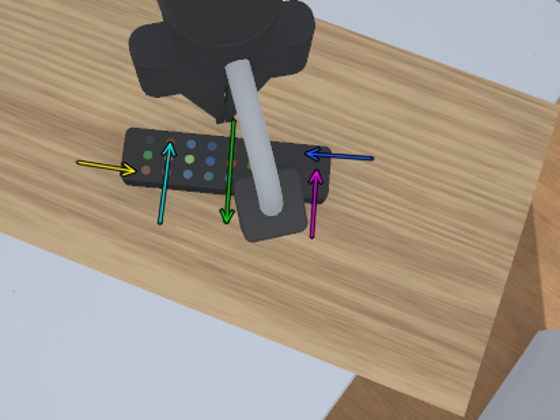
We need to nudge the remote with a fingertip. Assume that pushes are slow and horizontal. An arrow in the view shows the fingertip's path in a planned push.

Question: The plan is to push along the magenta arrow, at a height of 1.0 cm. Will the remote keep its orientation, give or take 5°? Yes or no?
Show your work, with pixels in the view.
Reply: The push goes from [311, 237] to [316, 171].
In the view, it goes mostly up.
The center of mass is at [226, 166].
The push's line passes right of the center of mass.
Pushing up, right of the center of mass, turns it counterclockwise.
Answer: No
